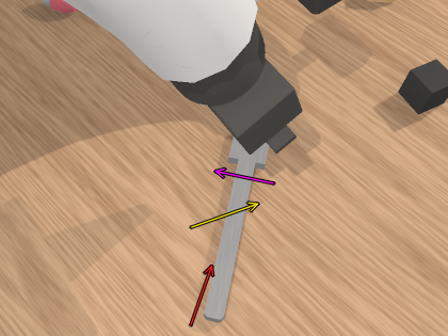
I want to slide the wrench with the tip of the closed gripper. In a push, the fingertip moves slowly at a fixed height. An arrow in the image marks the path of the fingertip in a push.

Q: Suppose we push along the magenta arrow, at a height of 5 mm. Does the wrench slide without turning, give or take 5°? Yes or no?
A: No

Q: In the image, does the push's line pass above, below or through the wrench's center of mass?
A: Above it

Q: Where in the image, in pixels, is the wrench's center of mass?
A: [236, 208]

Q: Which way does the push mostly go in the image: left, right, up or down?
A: left

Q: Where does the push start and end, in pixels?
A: From [273, 183] to [215, 171]
